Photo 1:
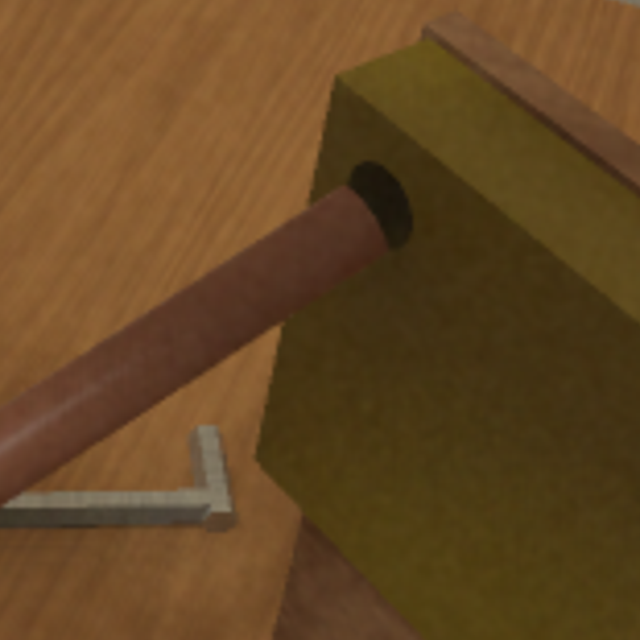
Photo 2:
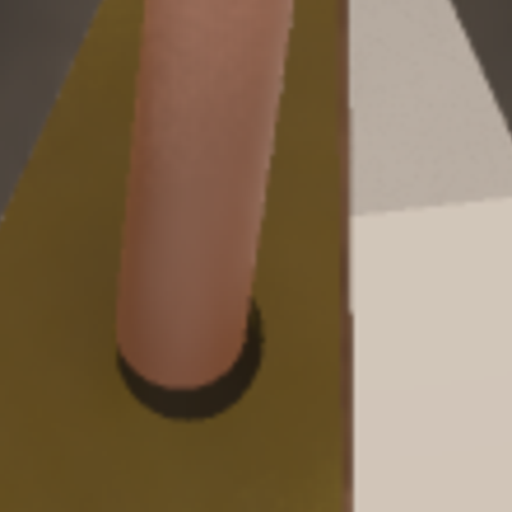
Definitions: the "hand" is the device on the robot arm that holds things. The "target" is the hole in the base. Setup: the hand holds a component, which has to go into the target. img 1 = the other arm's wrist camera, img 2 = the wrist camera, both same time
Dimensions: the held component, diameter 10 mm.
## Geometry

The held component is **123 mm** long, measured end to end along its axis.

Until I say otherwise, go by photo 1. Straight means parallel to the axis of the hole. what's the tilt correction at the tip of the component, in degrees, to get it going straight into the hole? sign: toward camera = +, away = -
-20°

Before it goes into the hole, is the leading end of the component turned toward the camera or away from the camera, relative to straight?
toward

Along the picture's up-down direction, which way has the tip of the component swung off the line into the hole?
Upward
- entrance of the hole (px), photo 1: (379, 206)
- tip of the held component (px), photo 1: (362, 220)
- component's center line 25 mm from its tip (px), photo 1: (194, 330)
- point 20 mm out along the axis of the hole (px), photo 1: (254, 262)
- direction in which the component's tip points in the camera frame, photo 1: [0.83, -0.53, 0.16]
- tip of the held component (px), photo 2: (180, 326)
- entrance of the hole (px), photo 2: (189, 339)
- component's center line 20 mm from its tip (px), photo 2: (198, 173)
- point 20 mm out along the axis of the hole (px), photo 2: (181, 291)
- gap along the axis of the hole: 3.2 mm
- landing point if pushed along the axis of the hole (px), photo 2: (181, 333)
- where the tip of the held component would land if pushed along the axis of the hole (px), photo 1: (382, 211)
